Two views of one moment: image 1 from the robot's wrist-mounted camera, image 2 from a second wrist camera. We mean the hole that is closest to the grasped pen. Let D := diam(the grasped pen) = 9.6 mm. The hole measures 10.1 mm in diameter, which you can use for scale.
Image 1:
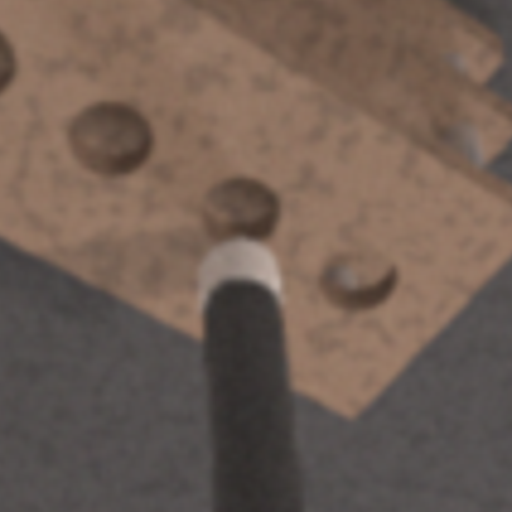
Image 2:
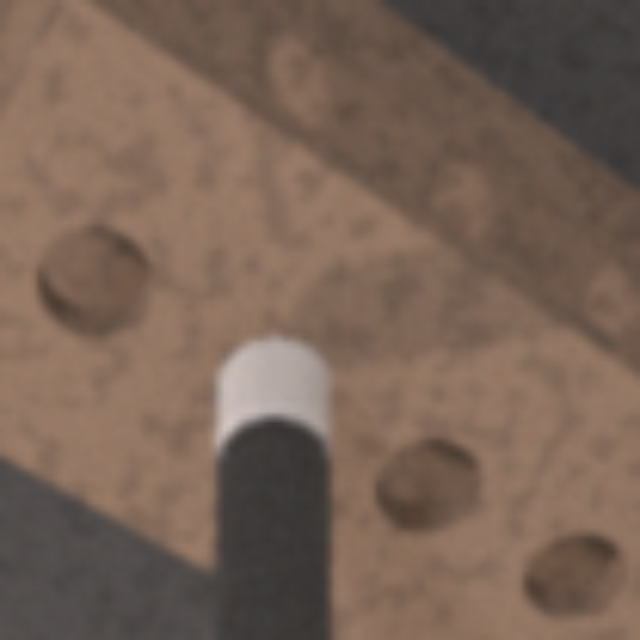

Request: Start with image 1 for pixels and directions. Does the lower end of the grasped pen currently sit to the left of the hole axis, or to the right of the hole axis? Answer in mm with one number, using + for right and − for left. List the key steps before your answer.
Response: Leading end at (238, 272), hole at (239, 212)
Gap along the axis ≈ 5.7 mm
Pushed straight in, it lands at (238, 243)
Its miss has a component of 2.2 px left
Scale that way ≈ 8.08 px/mm
Offset = 2.2 / 8.08 = 0.3 mm
=> -0.3
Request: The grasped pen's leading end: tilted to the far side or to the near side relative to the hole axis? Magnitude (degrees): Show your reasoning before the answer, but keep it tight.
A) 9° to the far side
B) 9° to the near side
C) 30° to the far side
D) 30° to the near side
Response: If it were straight, the grasped pen would be seen about 37° from end-on
It's seen about 28° from end-on
Its rear end leans 37 - 28 = 9° to the near side, so its leading end points to the far side
=> A
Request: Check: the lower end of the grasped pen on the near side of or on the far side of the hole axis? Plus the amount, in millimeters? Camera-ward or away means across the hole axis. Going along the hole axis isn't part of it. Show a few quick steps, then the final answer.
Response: Image 1: leading end at (238, 272), hole at (239, 212)
Image 2: leading end at (274, 378), hole at (268, 389)
Let g be the gap along the axis, d the offset away from image 1's camera, and s the offset to the right in image 1
s ≈ -0.3 mm
In image 1 it looks 7.0 mm out along the axis: 0.57 g + 0.82 d = 7.0
In image 2 it looks -0.9 mm out along the axis: 0.51 g - 0.86 d - 0.05 s = -0.9
Solving: g = 5.8 mm, d = 4.5 mm
=> far side, 4.5 mm
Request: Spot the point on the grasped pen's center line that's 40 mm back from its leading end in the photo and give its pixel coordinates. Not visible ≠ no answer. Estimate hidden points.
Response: (254, 457)
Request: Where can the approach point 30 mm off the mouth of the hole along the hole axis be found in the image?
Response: (242, 374)
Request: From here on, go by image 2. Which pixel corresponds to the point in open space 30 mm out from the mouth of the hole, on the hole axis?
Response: (279, 591)
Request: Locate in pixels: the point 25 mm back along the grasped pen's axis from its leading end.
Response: (272, 588)
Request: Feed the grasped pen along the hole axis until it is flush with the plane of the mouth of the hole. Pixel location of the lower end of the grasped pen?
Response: (272, 342)
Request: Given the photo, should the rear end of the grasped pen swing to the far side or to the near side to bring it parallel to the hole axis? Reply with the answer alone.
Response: near side
